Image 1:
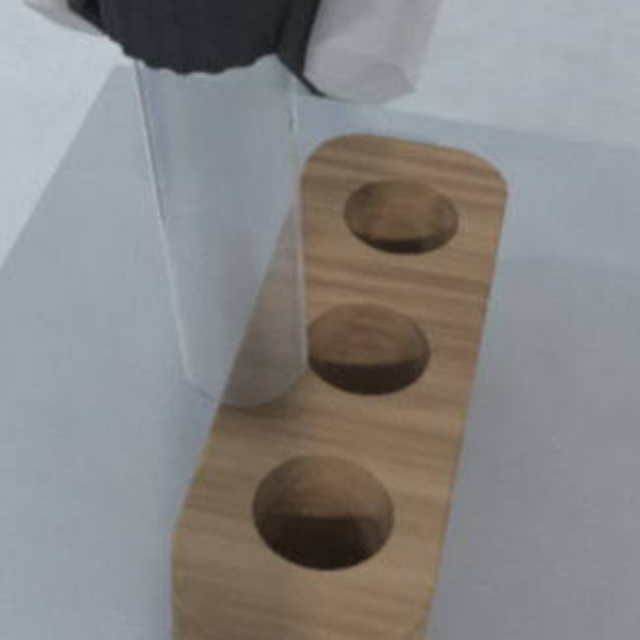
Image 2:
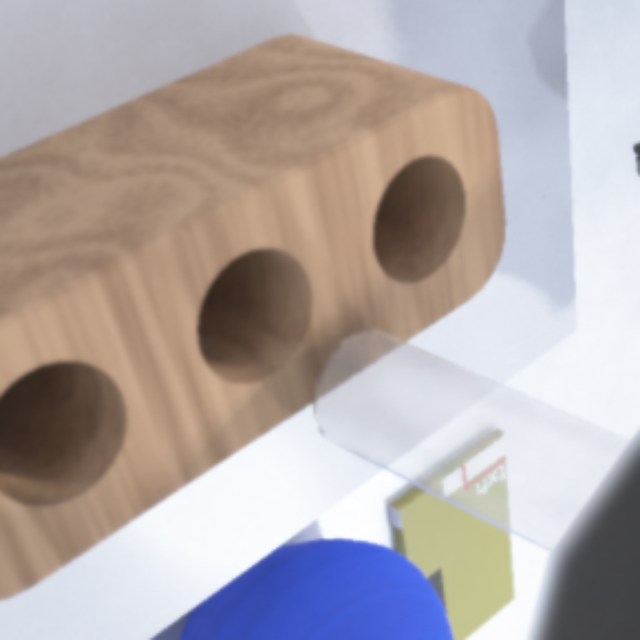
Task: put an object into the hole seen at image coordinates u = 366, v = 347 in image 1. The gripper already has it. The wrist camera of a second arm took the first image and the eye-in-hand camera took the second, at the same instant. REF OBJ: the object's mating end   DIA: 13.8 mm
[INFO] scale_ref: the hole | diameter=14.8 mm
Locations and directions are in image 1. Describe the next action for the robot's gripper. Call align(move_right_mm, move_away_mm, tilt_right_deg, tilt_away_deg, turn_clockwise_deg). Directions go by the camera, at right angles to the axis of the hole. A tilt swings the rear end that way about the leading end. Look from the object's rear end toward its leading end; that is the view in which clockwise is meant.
align(13.5, 5.9, 5, 6, 0)

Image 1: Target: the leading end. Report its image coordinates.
[246, 360]

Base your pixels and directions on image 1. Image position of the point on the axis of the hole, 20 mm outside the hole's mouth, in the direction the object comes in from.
[383, 217]

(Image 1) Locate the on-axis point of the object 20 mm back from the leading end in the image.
[232, 241]

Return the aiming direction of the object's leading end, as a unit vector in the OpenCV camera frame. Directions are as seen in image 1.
[0.08, 0.61, 0.79]

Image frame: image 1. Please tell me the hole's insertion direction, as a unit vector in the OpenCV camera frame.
[-0.01, 0.68, 0.73]

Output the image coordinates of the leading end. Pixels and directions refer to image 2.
[350, 384]

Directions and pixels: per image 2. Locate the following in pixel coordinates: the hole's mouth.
[256, 317]

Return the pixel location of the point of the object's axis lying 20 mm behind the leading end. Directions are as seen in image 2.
[493, 450]

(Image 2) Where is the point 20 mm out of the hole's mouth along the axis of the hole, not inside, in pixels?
[387, 387]

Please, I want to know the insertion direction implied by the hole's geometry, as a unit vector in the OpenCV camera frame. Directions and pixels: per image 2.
[-0.72, -0.43, 0.54]

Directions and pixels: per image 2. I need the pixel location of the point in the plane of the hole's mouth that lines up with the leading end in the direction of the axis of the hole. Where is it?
[335, 376]

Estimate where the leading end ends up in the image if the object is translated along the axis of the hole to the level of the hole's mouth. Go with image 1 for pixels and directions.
[245, 375]
